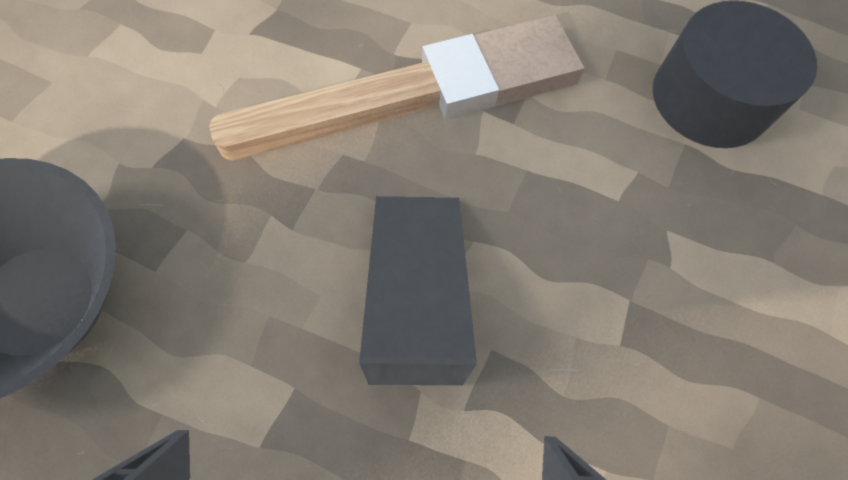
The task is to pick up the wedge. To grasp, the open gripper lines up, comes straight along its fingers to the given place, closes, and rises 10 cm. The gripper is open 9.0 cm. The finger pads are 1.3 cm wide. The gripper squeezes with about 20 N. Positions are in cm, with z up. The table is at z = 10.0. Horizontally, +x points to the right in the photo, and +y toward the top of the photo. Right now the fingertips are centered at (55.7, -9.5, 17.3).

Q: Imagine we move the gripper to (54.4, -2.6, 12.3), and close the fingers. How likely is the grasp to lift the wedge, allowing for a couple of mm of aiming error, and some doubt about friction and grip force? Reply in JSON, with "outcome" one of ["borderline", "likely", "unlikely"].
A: {"outcome": "borderline"}
